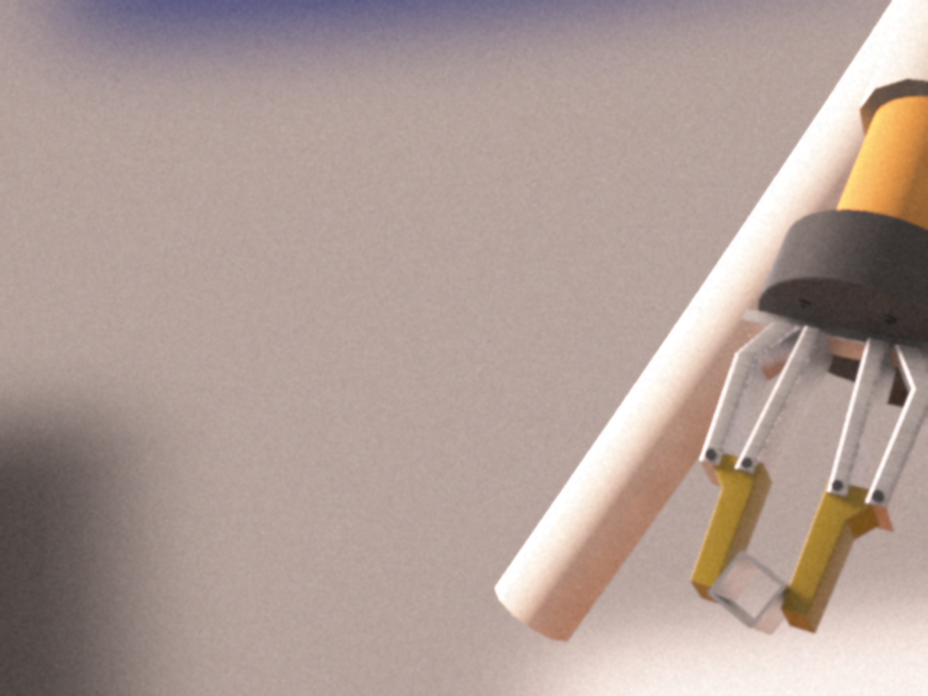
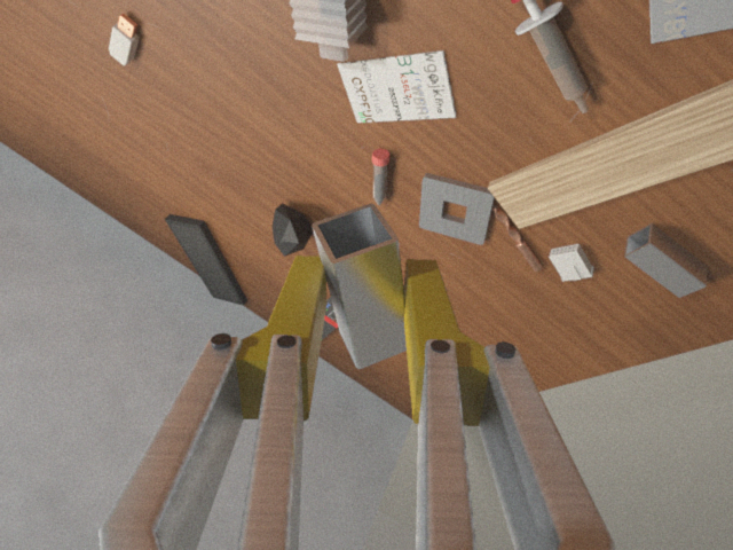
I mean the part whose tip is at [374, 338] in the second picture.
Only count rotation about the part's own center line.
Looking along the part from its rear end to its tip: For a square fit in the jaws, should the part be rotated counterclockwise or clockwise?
clockwise
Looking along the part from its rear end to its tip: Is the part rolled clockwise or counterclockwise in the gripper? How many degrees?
counterclockwise, 22 deg
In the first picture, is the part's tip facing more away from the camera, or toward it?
toward
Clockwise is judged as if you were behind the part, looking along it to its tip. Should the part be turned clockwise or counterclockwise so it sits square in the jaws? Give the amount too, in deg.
clockwise, 22 deg
